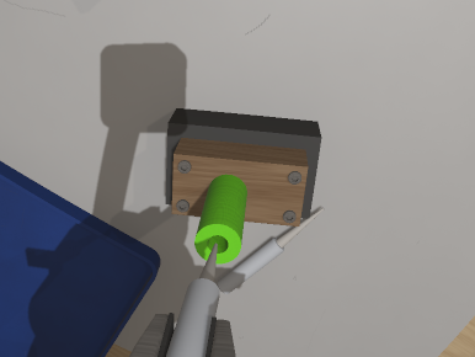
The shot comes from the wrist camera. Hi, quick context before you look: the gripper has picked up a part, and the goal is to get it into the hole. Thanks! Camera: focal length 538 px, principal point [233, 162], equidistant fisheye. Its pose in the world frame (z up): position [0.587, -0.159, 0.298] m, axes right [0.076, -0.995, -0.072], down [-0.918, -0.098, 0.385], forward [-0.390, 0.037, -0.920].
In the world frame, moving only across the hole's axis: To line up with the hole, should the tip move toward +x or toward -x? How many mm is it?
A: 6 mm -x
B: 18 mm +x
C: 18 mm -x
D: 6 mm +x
A

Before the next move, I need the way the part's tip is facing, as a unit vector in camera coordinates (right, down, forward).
[0.08, -0.29, 0.95]

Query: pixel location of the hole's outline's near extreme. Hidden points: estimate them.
[219, 235]

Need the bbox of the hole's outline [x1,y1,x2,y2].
[207, 235, 228, 253]

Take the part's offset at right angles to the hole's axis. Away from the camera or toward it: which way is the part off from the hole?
toward

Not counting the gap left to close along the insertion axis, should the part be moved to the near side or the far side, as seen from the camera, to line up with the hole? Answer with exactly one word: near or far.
far

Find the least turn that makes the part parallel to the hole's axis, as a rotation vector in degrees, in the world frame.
[1, -6, 0]

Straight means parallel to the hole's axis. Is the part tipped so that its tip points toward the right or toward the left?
Its tip points toward the right.

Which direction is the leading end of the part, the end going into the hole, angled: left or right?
right

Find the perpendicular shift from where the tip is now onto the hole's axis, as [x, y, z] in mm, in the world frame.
[-6.2, -0.1, 0.0]

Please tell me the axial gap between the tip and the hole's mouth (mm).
10

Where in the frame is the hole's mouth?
[217, 244]

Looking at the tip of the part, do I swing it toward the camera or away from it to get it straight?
Toward

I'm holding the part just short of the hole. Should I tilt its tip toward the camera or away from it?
Toward the camera.

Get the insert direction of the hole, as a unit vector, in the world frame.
[0.00, 0.00, -1.00]

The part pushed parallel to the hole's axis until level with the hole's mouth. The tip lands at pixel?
[218, 230]

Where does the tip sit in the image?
[215, 244]
